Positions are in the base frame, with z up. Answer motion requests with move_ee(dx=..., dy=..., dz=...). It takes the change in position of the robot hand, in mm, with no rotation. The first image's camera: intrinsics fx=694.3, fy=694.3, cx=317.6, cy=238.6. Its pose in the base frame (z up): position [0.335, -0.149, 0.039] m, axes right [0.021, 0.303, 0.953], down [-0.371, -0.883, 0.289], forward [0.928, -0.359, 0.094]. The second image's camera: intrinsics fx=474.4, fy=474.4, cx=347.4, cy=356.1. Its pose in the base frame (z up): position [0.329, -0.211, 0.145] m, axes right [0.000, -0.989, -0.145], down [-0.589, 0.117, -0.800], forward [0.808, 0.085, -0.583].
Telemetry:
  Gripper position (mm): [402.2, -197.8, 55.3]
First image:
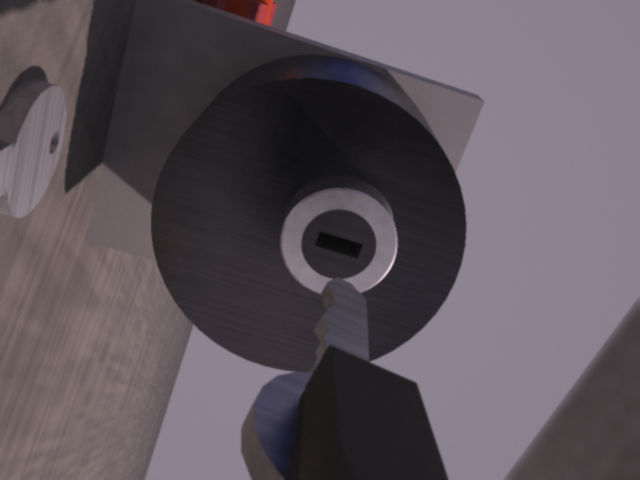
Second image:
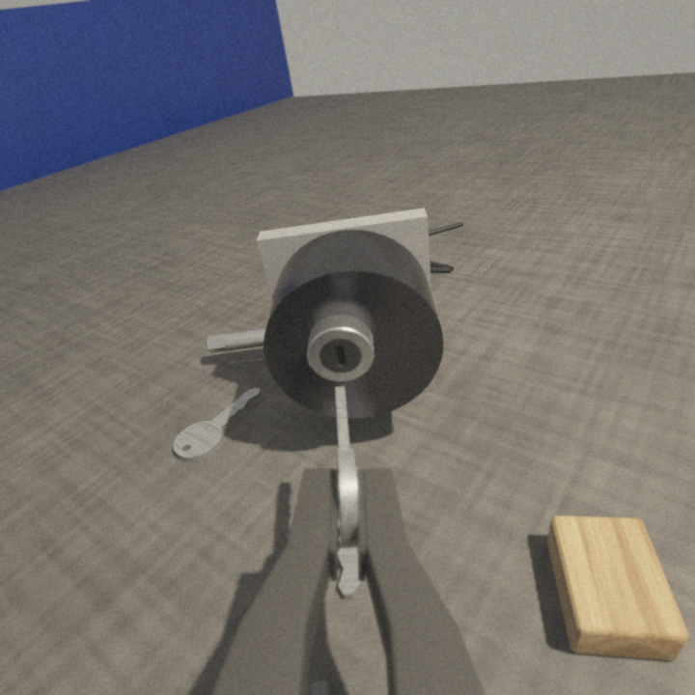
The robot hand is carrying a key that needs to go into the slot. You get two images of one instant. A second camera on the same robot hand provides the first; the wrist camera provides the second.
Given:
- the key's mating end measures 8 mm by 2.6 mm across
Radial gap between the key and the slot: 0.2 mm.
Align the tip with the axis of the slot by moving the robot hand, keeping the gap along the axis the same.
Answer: move_ee(dx=0.0, dy=0.0, dz=-0.2)
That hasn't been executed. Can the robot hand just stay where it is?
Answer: move_ee(dx=0.0, dy=0.0, dz=0.0)
